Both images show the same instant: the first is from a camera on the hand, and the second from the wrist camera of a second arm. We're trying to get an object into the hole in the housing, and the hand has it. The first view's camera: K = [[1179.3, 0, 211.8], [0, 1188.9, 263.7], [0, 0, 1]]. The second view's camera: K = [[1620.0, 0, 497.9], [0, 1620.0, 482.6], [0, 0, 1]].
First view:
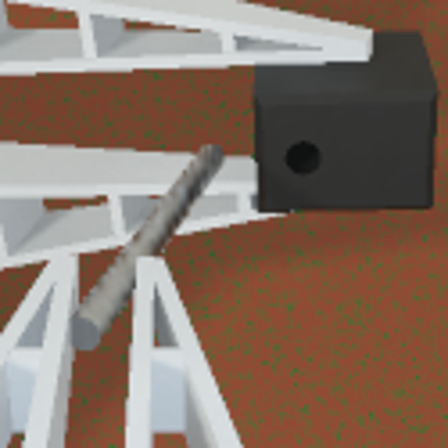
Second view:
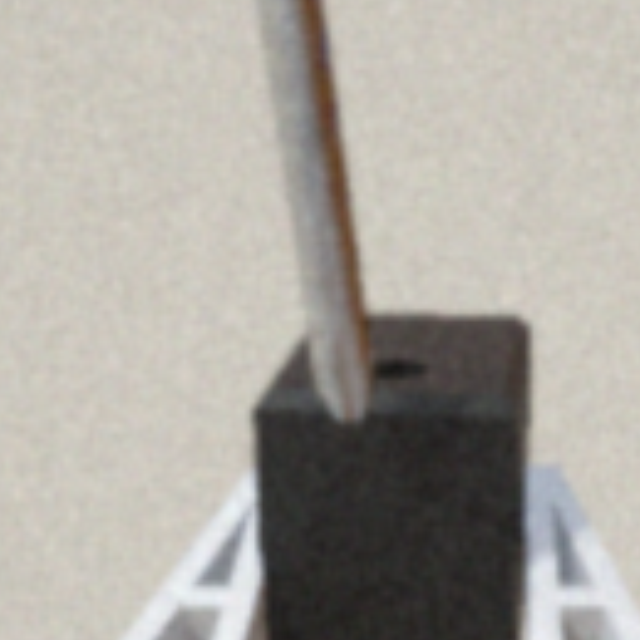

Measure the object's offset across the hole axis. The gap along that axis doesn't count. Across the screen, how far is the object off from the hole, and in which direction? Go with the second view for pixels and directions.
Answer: 4 mm to the left

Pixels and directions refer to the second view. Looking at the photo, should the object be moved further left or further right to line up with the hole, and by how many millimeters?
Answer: Further right, 4 mm

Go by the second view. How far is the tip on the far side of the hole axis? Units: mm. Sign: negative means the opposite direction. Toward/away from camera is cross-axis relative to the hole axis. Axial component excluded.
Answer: -15

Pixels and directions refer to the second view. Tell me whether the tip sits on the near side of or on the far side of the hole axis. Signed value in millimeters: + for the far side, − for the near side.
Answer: -15

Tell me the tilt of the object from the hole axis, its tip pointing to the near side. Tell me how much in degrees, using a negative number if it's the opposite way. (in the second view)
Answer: -11.2

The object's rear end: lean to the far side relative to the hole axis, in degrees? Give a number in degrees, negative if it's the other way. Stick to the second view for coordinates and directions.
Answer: -11.2
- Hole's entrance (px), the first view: [303, 158]
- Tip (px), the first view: [215, 151]
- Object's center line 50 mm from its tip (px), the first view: [120, 281]
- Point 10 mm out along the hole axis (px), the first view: [304, 184]
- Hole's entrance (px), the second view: [396, 369]
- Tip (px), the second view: [351, 413]
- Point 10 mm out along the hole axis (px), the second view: [395, 256]
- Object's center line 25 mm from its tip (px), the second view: [305, 103]
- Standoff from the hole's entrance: 0 mm
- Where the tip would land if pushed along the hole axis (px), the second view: [351, 418]
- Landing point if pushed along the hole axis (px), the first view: [215, 150]
